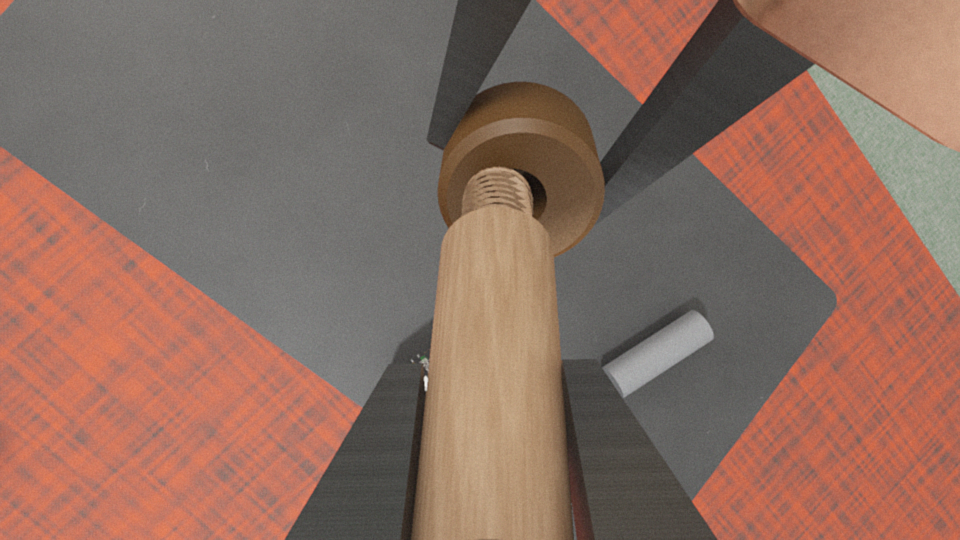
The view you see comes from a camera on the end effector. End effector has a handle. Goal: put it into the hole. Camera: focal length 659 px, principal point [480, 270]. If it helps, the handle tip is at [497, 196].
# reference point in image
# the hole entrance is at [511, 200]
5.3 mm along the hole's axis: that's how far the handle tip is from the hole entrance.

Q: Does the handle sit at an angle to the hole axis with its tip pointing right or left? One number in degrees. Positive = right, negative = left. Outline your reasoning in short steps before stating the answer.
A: Tip at [497, 196]
50 mm back along its center line: [495, 344]
If it were straight, that would be at [495, 344]
The difference has a component of 0.0 px right
At about 5.92 px/mm, that's 0.0 / 5.92 = 0.0 mm
Its tail end leans asin(0.0 / 50) = 0° that way
Answer: 0

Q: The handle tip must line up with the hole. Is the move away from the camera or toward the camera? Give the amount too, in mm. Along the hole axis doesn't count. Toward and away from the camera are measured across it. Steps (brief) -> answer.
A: Tip at [497, 196], hole at [511, 200]
Gap along the axis ≈ 5.3 mm
Pushed straight in, it lands at [497, 184]
Its miss has a component of 15.6 px toward the camera
Scale that way ≈ 3.68 px/mm
Offset = 15.6 / 3.68 = 4.2 mm
Answer: away, 4.2 mm

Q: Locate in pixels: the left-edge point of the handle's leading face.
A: [466, 196]

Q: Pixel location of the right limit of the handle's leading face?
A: [529, 195]

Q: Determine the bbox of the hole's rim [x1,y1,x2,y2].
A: [476, 168, 546, 230]

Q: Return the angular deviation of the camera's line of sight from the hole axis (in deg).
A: 30 degrees

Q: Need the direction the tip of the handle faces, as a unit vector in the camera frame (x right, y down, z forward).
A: [0.03, -0.59, 0.81]

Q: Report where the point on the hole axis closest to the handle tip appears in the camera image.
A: [511, 211]

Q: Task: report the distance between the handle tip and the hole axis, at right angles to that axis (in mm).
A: 5.3 mm

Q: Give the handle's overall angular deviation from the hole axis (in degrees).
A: 0 degrees
